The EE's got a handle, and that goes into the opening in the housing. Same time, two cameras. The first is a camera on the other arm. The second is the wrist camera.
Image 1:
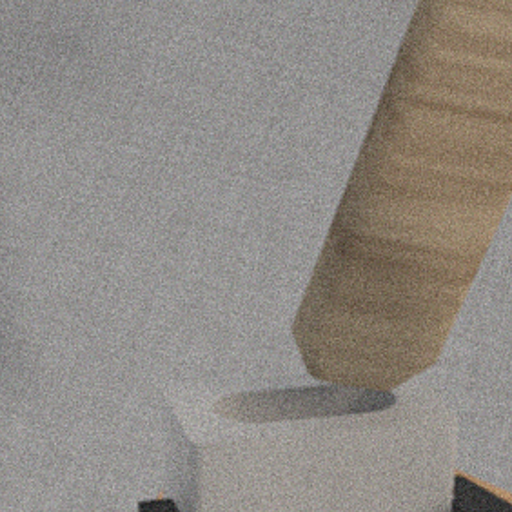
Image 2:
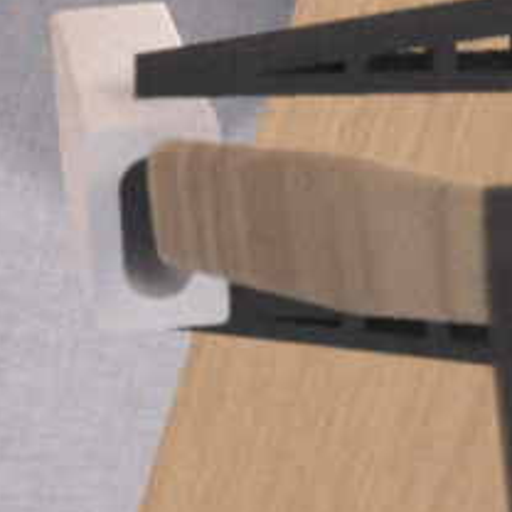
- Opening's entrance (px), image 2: (156, 228)

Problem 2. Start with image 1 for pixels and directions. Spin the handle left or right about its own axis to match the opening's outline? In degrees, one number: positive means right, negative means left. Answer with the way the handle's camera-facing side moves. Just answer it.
0

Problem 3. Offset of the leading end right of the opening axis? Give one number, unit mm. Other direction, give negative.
4

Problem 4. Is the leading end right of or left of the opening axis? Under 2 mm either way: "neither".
Right
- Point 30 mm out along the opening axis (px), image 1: (311, 102)
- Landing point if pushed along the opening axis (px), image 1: (348, 401)

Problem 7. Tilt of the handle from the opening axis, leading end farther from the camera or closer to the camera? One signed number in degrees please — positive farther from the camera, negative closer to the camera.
8

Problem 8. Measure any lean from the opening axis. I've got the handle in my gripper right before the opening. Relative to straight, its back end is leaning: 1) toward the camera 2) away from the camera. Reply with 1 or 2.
1
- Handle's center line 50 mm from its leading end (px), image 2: (323, 228)
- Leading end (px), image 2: (163, 200)
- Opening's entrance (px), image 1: (304, 402)
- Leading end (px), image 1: (349, 378)
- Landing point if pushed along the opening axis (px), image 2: (161, 193)

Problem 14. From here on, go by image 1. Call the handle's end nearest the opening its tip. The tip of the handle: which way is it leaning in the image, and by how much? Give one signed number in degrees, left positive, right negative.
18°

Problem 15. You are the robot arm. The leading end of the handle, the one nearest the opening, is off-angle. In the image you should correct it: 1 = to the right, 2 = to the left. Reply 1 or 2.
1
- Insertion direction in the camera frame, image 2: [-0.09, -0.35, 0.93]
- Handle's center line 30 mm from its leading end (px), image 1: (467, 98)
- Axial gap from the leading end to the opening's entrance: 2 mm
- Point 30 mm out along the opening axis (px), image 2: (187, 324)
